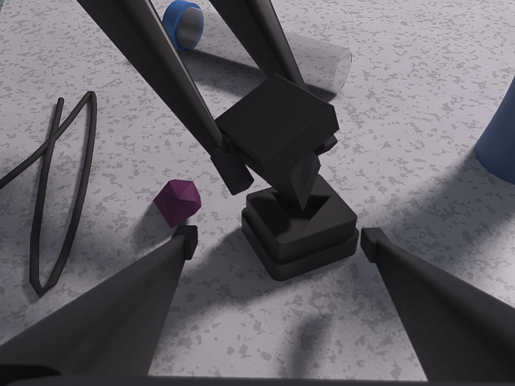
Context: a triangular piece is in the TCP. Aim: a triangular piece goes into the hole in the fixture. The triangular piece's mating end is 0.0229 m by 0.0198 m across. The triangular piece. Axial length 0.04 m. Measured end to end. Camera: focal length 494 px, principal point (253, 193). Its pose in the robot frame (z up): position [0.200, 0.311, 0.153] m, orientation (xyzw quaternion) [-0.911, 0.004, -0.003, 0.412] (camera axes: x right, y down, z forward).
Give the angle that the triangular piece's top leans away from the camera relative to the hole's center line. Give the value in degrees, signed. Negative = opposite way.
-12

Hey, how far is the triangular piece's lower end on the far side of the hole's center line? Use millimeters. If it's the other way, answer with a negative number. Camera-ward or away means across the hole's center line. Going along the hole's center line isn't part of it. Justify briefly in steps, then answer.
Tip at (296, 186), hole at (300, 205)
Gap along the axis ≈ 7.2 mm
Pushed straight in, it lands at (295, 199)
Its miss has a component of 5.7 px away from the camera
Scale that way ≈ 1.67 px/mm
Offset = 5.7 / 1.67 = 3.4 mm
Answer: 3.4

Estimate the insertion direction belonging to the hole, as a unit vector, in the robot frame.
[0.00, 0.00, -1.00]

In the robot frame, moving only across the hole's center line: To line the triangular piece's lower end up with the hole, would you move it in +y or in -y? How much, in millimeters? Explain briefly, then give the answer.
Move right ≈ 2.2 mm, along [0.99, -0.13, 0.00]
Move away from the camera ≈ -3.4 mm, along [0.13, 0.99, 0.00]
y: 2.2 × -0.13 + -3.4 × 0.99 = -3.7 mm
Answer: 3.7 mm -y

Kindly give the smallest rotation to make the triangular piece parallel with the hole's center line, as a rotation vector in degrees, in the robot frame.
[-9, 18, 0]

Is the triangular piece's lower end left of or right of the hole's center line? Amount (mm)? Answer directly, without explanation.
2.2 mm left

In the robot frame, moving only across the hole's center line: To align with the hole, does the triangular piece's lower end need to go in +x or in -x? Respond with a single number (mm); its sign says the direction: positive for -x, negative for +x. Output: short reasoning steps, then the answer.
Move right ≈ 2.2 mm, along [0.99, -0.13, 0.00]
Move away from the camera ≈ -3.4 mm, along [0.13, 0.99, 0.00]
x: 2.2 × 0.99 + -3.4 × 0.13 = 1.7 mm
Answer: -1.7

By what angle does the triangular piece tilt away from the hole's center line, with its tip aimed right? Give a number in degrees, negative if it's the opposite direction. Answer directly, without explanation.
16

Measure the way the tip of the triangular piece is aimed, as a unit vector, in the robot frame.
[0.31, 0.16, -0.94]

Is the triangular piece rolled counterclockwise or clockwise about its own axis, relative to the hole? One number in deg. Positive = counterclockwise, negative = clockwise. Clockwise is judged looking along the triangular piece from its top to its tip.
11

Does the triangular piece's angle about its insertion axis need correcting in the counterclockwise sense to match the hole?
No.

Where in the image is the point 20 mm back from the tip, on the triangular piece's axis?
(283, 152)

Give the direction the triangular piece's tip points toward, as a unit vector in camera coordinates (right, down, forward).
[0.30, 0.60, 0.74]

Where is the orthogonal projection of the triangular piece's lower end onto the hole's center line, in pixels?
(301, 192)

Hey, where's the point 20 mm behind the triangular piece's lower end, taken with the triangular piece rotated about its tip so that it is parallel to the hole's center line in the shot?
(300, 144)
